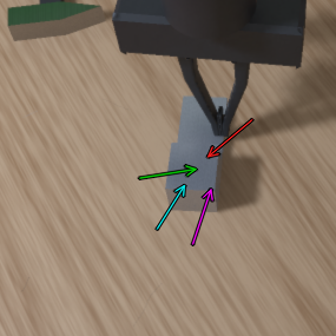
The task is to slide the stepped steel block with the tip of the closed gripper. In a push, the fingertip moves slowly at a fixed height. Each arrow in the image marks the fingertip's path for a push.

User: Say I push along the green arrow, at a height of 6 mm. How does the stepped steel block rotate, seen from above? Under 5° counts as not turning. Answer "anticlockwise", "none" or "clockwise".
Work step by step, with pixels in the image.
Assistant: The push goes from (139, 178) to (195, 169).
In the image, it goes mostly right.
The center of mass is at (196, 163). Projected to the push's height, it's at (197, 168).
The push's line passes through the center of mass.
Pushing right, through the center of mass, slides it with almost no turn.
Answer: none
